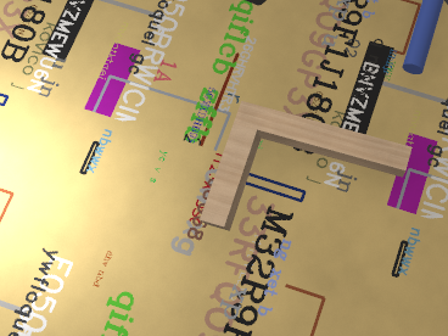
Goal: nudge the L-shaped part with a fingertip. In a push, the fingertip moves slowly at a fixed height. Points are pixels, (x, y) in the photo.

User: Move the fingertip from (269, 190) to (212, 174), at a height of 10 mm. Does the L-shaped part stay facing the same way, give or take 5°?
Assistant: No
